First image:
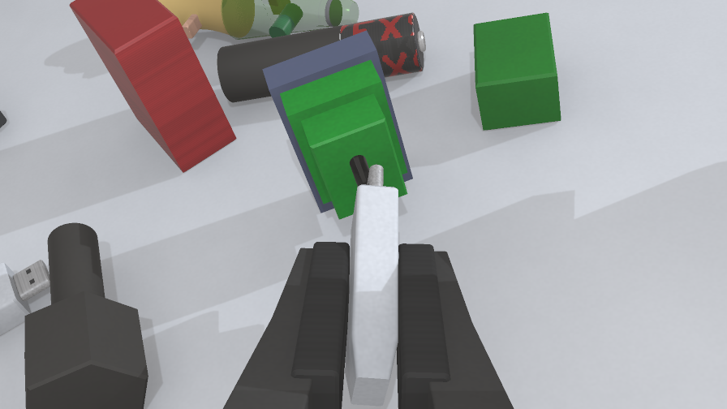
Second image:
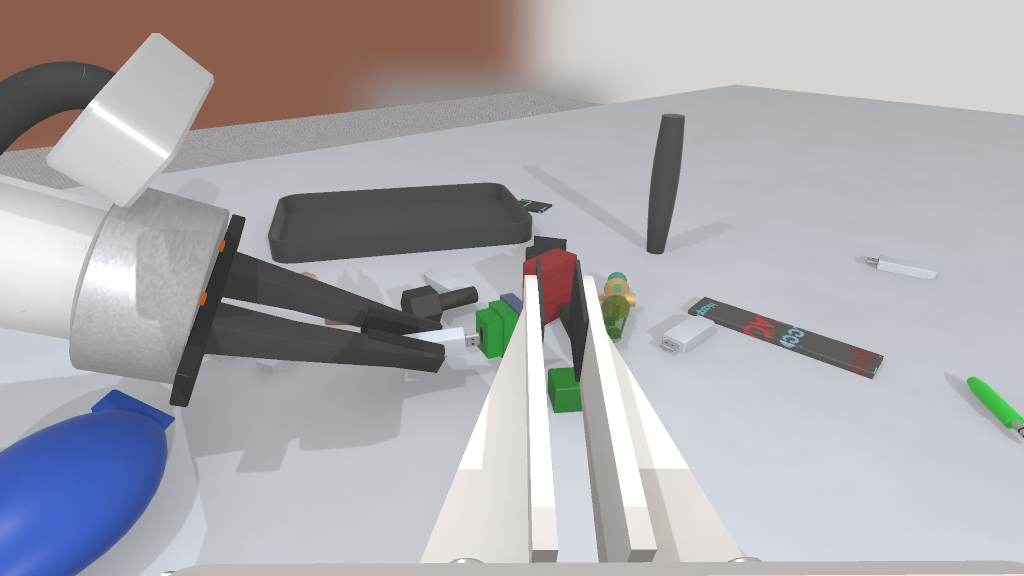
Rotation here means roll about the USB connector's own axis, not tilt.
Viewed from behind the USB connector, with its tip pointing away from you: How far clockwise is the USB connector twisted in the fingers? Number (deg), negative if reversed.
+5.4
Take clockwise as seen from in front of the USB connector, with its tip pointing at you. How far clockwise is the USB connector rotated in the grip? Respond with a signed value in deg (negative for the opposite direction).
-5.4
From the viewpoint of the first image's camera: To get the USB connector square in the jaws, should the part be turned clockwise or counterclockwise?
counterclockwise
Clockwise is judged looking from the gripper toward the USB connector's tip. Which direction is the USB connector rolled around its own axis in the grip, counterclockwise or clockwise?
clockwise
